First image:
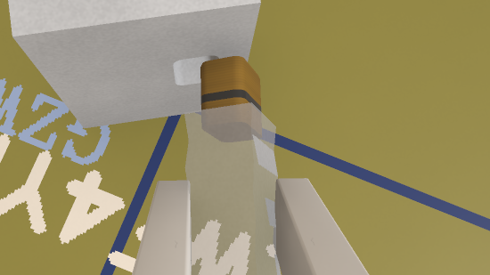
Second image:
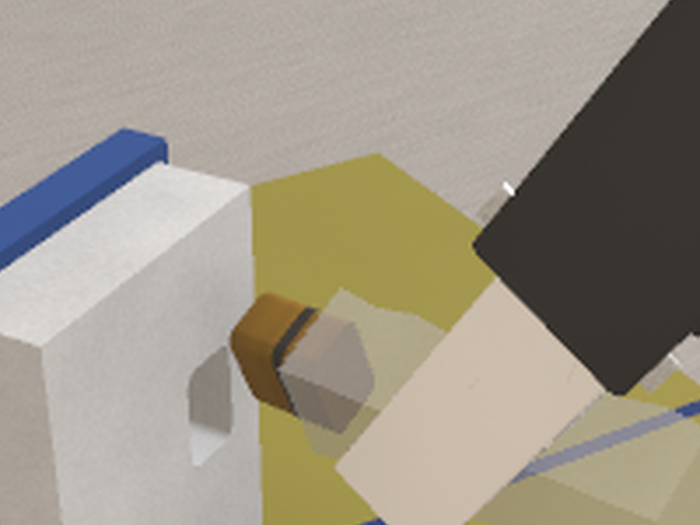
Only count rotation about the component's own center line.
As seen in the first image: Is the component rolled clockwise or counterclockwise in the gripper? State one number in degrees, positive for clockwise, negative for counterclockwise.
-23

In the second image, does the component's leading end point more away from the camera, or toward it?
away

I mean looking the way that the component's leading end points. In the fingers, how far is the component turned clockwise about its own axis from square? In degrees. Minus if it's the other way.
-23

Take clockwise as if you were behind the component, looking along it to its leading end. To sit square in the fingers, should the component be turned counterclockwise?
no

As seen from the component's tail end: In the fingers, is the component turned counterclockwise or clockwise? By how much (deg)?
counterclockwise, 23°
